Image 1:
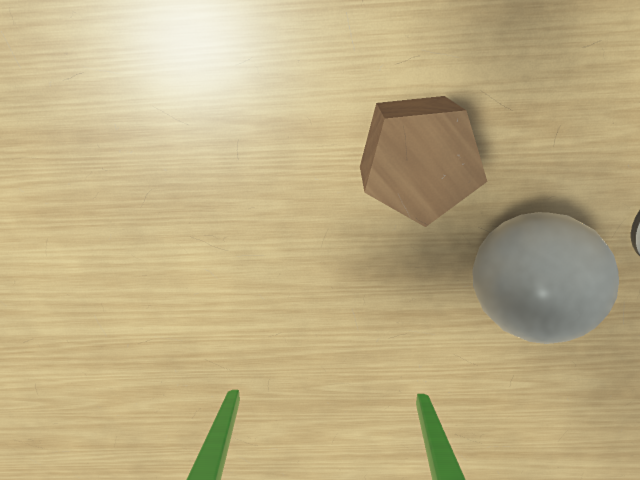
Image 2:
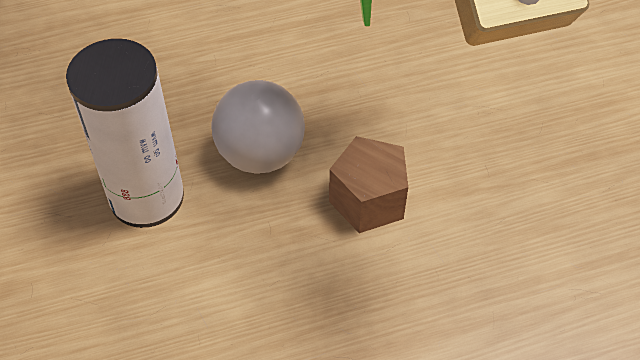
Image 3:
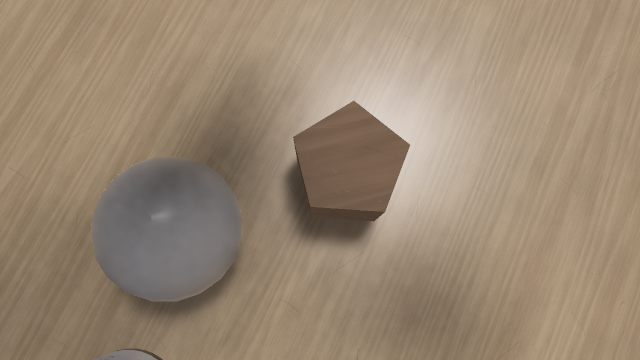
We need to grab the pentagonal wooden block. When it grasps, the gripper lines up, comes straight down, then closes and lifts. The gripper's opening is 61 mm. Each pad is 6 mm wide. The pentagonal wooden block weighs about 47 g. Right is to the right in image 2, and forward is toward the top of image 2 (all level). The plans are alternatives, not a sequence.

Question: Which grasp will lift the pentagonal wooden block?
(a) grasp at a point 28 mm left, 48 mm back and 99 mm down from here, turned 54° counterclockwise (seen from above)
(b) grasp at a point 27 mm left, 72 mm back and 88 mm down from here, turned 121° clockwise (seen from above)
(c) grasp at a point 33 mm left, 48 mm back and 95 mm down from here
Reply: (b)

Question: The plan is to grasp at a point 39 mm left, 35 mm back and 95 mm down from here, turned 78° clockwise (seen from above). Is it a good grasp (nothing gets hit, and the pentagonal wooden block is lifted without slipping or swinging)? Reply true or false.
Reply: false

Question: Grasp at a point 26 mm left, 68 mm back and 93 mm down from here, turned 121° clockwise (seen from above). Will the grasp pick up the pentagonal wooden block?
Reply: Yes

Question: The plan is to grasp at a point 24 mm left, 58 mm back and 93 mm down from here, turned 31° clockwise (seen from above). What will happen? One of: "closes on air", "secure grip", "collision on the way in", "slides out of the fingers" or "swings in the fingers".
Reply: secure grip

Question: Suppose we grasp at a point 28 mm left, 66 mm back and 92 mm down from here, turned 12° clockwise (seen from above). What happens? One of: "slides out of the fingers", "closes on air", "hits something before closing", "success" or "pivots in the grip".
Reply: success

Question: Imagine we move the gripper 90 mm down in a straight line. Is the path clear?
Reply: Yes

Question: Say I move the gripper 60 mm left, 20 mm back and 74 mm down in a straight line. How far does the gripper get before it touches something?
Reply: About 81 mm

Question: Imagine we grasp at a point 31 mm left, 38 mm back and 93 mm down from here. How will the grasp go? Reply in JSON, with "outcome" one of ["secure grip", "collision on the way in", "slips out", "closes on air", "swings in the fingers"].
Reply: {"outcome": "slips out"}

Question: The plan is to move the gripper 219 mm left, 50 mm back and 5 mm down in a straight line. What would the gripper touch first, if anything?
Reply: The can

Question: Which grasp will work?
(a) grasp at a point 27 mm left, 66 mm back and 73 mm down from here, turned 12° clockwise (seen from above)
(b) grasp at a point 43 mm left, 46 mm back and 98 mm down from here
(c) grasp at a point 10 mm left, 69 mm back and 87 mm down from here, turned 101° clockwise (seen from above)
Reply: (c)

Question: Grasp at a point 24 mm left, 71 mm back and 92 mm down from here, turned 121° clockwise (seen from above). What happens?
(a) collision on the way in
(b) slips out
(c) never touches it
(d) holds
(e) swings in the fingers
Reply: d

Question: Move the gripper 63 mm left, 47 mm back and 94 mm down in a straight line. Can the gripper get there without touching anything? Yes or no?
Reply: No
